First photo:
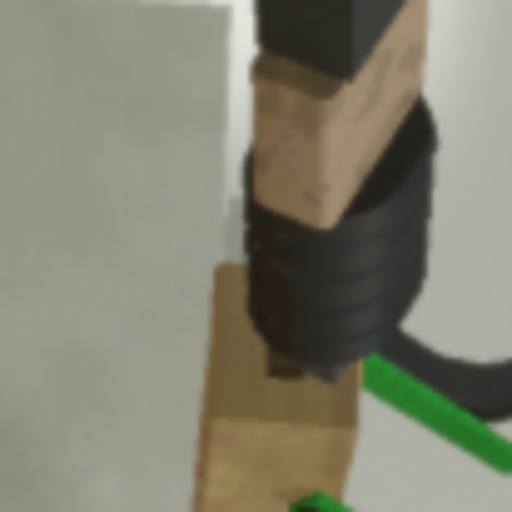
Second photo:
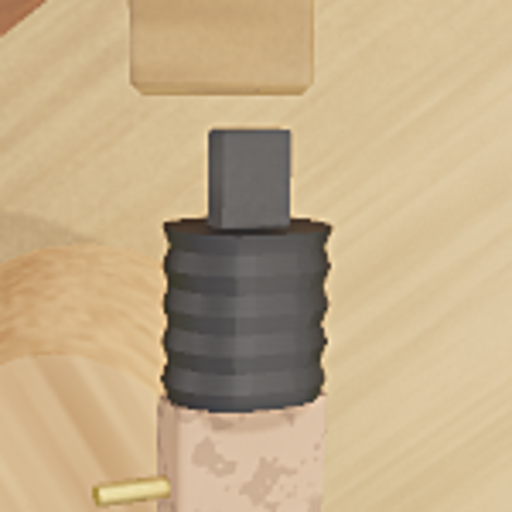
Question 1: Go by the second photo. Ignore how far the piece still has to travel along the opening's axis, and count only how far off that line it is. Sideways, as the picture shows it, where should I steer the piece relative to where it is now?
Further left
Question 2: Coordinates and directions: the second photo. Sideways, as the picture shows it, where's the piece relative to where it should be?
Too far right
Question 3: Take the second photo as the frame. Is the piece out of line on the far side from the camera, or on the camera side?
On the camera side, 4.0 mm.
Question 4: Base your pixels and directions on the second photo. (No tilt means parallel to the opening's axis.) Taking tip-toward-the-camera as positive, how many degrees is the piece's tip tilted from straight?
6 degrees
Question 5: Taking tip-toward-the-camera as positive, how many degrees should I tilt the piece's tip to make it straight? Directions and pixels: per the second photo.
-6 degrees
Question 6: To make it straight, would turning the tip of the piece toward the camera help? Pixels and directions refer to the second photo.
No
